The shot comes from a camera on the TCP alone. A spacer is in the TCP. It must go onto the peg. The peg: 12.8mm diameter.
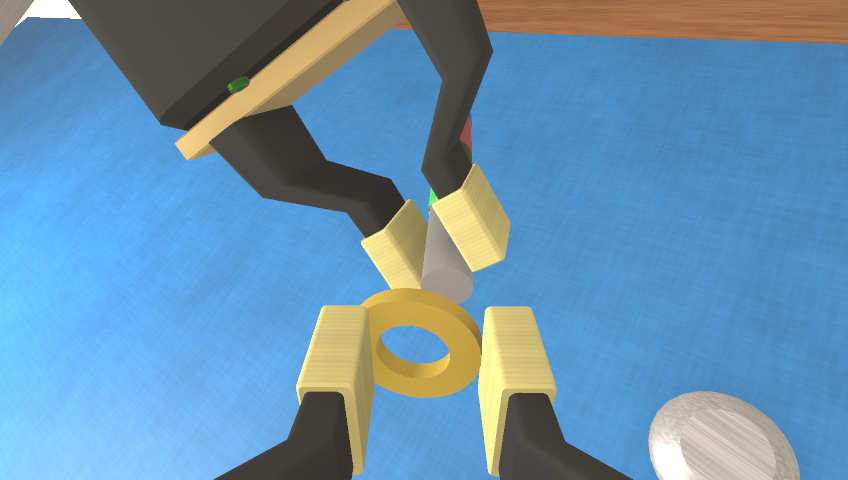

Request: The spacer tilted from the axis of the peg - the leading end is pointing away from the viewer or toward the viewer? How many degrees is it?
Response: away, 3.5 degrees
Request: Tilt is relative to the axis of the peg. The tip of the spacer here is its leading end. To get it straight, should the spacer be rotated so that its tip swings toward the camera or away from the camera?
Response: Toward the camera
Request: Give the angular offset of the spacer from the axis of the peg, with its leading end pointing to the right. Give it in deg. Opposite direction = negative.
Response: 5.2
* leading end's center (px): [416, 338]
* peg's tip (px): [446, 287]
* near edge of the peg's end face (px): [448, 268]
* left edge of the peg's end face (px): [420, 285]
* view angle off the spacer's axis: 47.2 degrees
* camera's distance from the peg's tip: 10.8 cm
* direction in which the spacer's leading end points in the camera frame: [0.16, -0.54, 0.82]
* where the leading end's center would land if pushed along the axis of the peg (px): [422, 286]
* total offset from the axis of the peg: 6.1 mm
